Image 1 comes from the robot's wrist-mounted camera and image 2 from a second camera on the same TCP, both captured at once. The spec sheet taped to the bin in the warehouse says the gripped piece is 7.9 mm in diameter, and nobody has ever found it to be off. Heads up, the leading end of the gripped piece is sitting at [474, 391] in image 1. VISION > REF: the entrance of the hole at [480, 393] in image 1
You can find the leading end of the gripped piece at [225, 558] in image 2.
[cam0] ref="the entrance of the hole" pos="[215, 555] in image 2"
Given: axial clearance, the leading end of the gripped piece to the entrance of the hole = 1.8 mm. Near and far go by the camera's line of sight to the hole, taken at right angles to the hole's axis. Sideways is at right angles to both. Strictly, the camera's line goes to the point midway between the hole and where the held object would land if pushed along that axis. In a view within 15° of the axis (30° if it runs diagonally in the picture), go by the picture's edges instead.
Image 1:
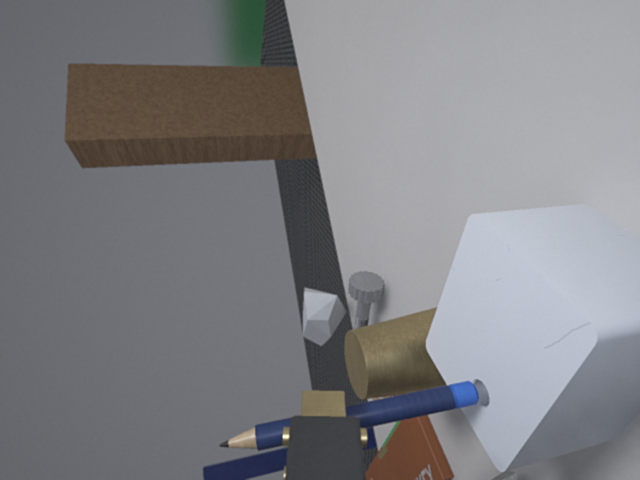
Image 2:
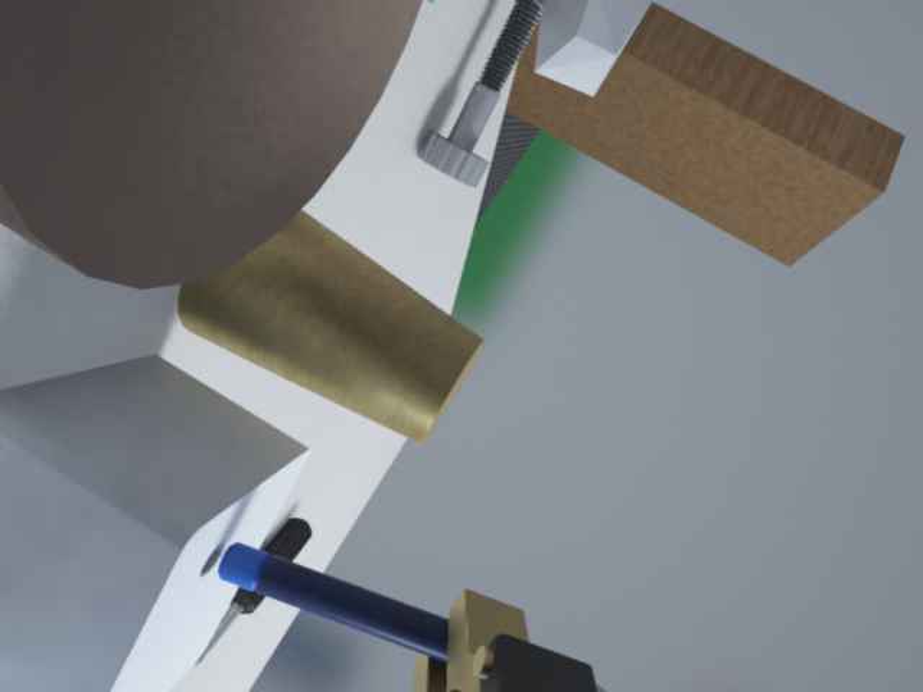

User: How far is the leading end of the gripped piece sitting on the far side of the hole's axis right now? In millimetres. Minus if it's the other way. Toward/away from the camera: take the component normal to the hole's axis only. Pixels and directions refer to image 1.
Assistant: 0.3
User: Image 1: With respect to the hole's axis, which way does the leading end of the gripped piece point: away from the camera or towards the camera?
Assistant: Towards
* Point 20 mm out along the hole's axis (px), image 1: [428, 405]
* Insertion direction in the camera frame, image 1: [0.96, -0.09, 0.26]
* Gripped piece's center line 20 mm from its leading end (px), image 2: [315, 592]
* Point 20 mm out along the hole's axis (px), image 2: [297, 607]
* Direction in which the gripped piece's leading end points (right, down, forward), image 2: [-0.94, -0.34, 0.00]
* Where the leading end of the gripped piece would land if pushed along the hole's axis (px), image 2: [218, 554]
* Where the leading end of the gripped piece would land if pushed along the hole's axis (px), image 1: [478, 390]
